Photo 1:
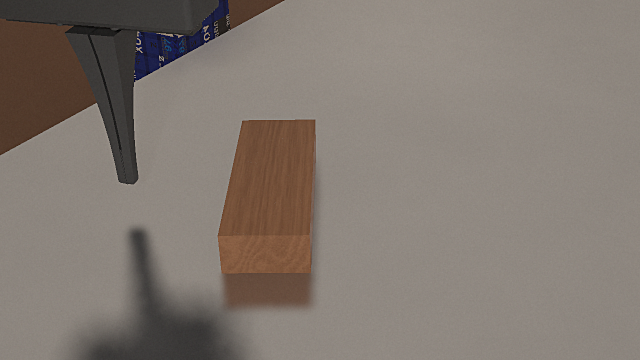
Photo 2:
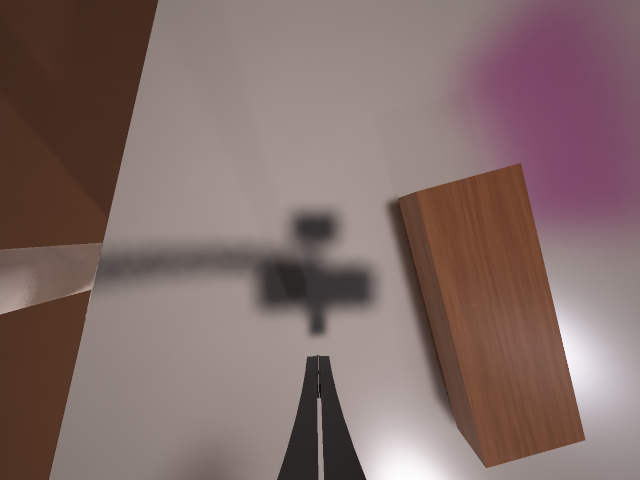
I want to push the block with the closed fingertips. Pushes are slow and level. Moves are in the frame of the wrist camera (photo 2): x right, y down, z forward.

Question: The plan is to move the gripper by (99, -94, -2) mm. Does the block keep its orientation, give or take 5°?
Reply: No
